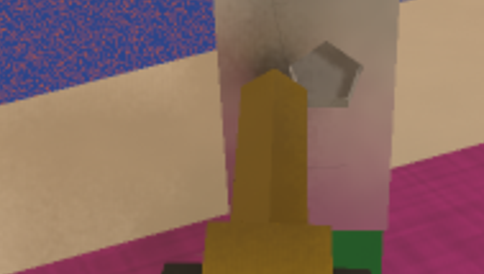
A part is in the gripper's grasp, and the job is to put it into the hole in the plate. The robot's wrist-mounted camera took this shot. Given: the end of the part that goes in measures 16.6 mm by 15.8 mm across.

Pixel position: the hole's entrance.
(325, 78)
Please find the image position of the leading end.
(273, 96)
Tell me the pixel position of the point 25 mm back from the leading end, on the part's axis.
(271, 160)
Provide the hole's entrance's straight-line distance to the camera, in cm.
22.2 cm
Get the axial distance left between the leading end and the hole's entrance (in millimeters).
7
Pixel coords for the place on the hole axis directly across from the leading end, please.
(326, 89)
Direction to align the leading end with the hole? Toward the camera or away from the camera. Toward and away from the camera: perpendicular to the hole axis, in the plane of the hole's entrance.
Toward
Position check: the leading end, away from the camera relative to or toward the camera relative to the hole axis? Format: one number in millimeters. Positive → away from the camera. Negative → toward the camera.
2
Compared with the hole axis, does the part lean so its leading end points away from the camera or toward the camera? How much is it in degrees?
12° toward
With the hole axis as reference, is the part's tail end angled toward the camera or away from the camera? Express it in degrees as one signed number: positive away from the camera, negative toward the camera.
12
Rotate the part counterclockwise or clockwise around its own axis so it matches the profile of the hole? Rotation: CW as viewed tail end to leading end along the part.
Counterclockwise
